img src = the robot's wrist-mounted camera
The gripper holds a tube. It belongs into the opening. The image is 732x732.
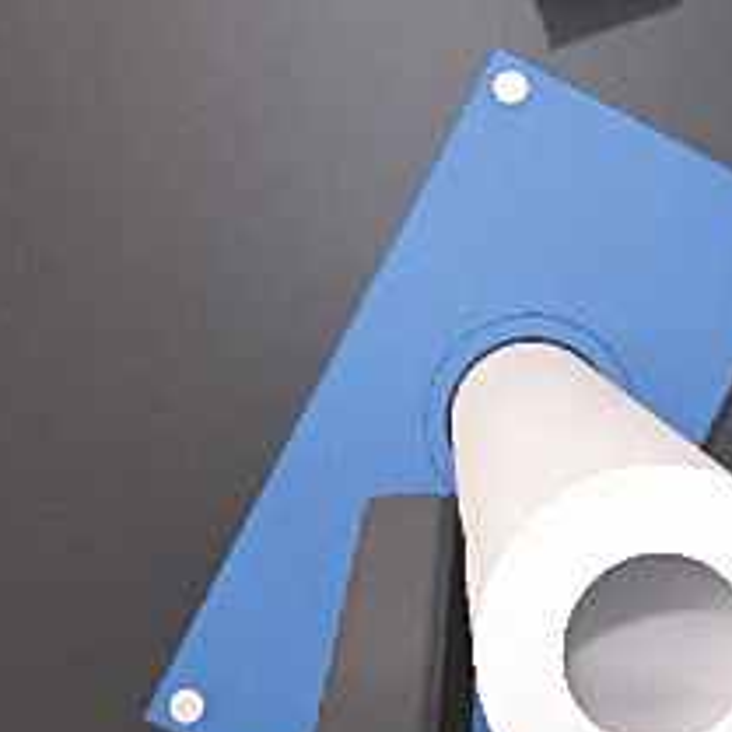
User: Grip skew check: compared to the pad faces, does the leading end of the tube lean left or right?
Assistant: left
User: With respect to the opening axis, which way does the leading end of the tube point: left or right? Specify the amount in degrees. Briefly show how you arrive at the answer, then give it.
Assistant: Leading end at (531, 422)
50 mm back along its center line: (558, 469)
If it were straight, that would be at (540, 469)
The difference has a component of 18.0 px right
At about 7.9 px/mm, that's 18.0 / 7.9 = 2.3 mm
Its rear end leans asin(2.3 / 50) = 3° that way, so its leading end points left
Final answer: left, 3 degrees
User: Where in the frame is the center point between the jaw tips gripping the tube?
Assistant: (615, 540)
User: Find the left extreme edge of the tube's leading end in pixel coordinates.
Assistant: (451, 423)
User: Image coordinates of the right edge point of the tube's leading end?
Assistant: (610, 421)
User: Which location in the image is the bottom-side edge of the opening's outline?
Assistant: (531, 505)
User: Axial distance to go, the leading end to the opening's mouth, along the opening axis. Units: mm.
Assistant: Hard to tell when looking along the axis: roughly 0 to 16 mm. A side view would settle it.
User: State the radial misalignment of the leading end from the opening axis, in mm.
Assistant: 0.0 mm
